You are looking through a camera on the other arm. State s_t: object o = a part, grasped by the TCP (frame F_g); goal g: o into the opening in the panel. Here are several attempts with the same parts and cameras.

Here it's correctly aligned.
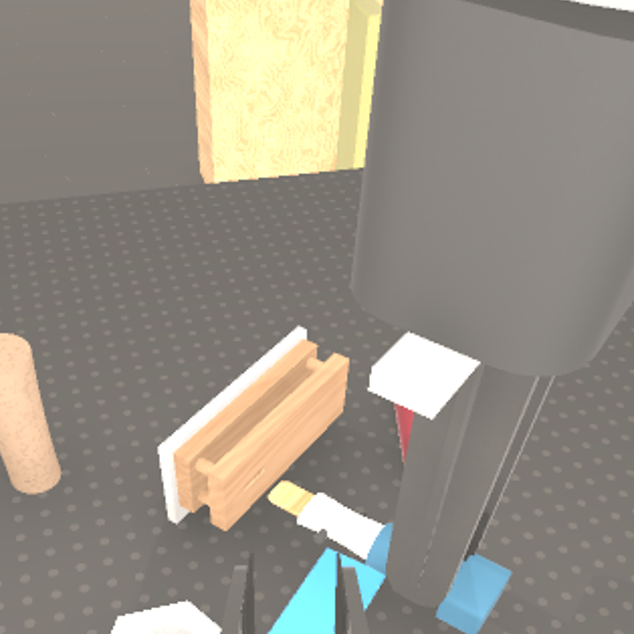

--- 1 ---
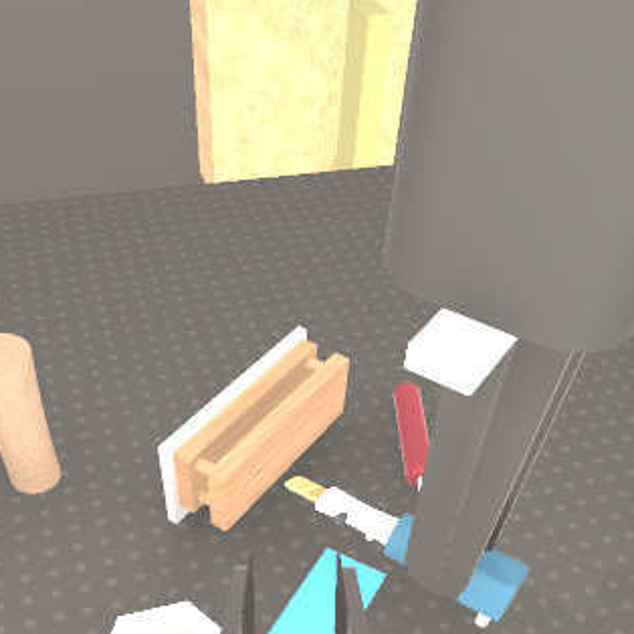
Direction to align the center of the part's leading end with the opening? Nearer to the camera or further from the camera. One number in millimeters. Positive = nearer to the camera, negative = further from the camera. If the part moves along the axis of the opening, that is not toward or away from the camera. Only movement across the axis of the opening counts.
-0.5
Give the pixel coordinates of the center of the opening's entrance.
x=254, y=478

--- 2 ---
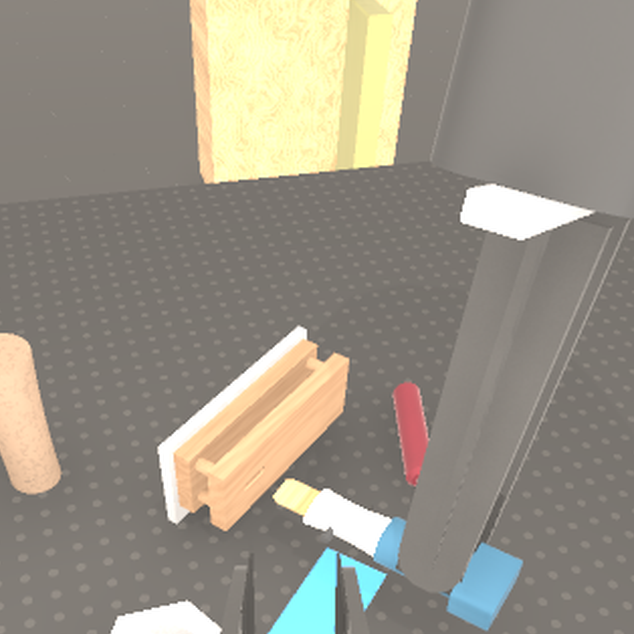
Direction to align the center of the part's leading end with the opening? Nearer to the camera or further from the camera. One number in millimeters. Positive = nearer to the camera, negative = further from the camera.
-1.4
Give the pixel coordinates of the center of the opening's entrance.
x=254, y=478

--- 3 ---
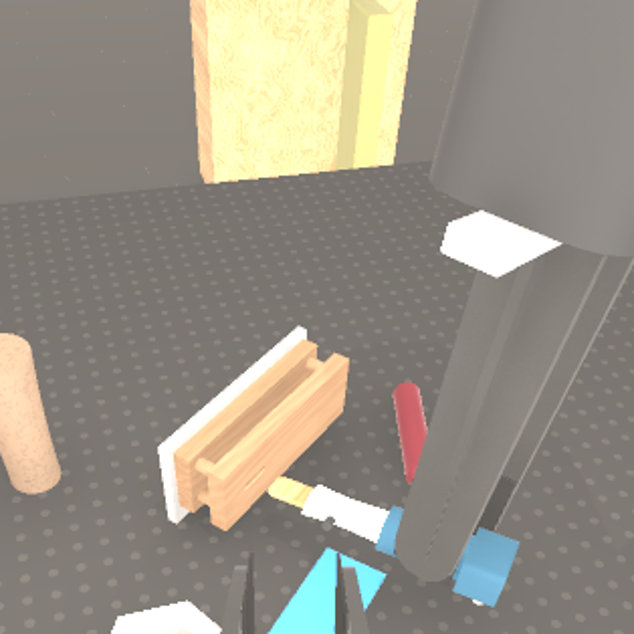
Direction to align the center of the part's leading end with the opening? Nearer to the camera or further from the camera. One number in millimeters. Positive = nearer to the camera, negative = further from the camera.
-2.9
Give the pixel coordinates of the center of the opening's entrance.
x=254, y=478

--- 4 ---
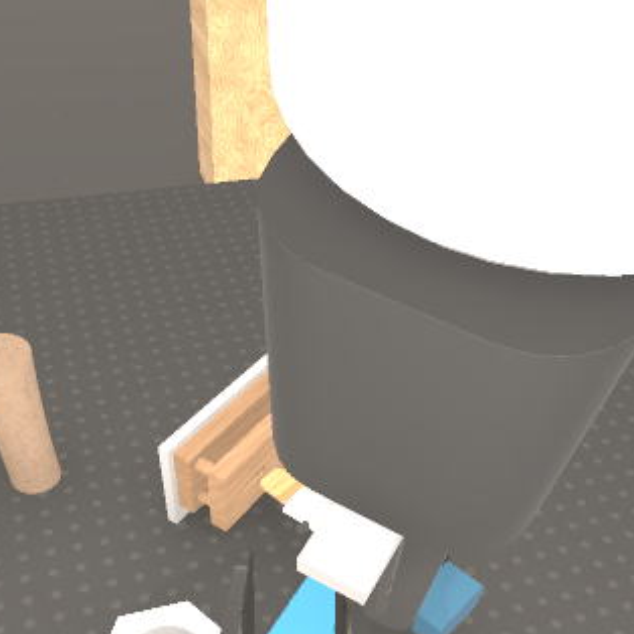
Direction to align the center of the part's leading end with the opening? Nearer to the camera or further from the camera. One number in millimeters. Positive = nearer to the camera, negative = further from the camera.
+2.4
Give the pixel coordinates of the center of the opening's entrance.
x=254, y=478

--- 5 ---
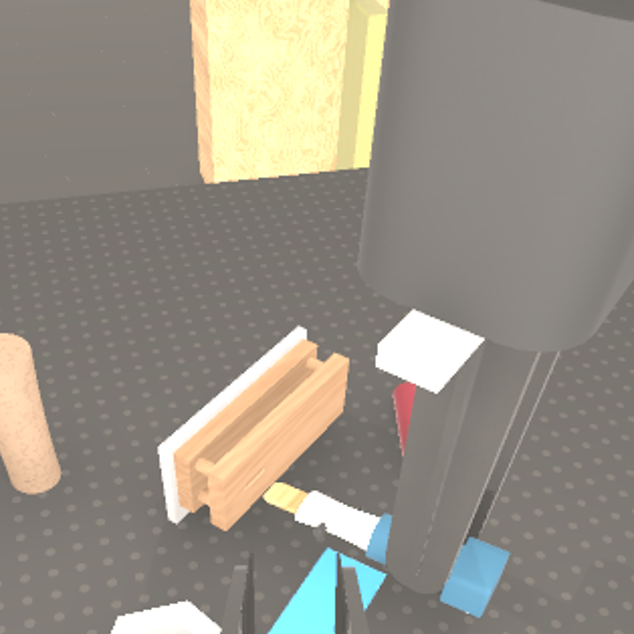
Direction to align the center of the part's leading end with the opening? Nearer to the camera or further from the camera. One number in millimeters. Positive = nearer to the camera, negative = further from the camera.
+1.4
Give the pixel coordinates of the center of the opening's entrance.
x=254, y=478

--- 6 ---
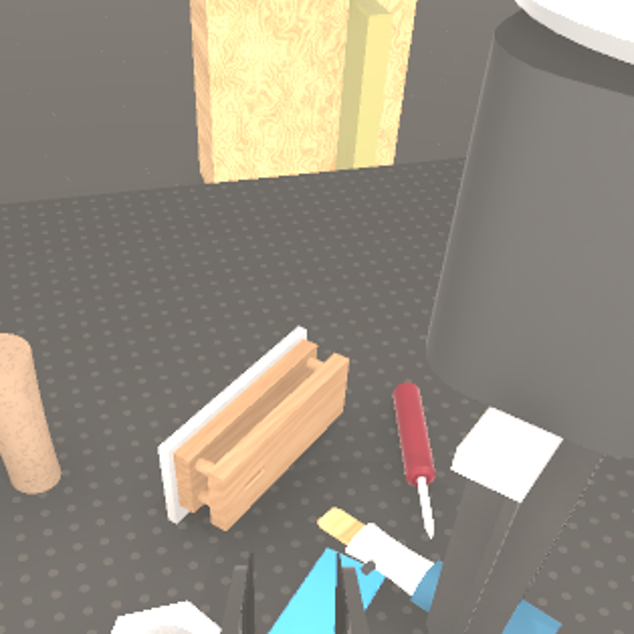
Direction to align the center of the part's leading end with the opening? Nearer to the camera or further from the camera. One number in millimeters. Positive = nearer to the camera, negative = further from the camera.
+3.3
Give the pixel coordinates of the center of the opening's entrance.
x=254, y=478

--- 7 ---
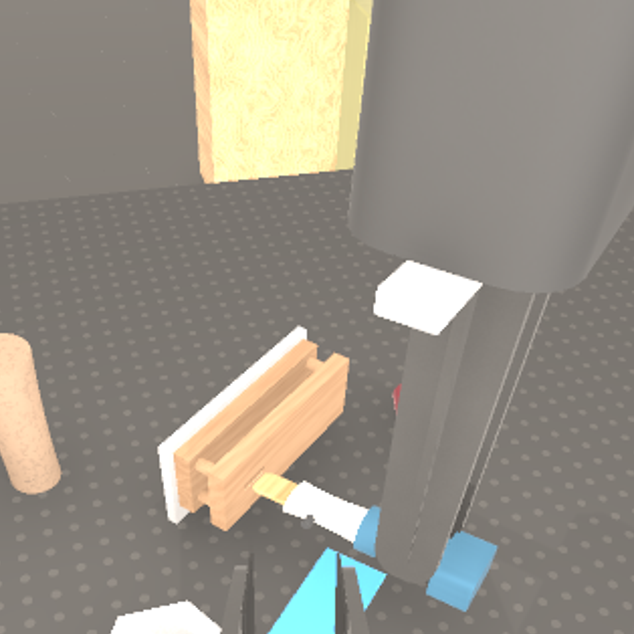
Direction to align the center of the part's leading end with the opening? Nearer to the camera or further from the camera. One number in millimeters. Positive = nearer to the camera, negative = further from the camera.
0.0
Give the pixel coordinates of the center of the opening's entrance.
x=254, y=478
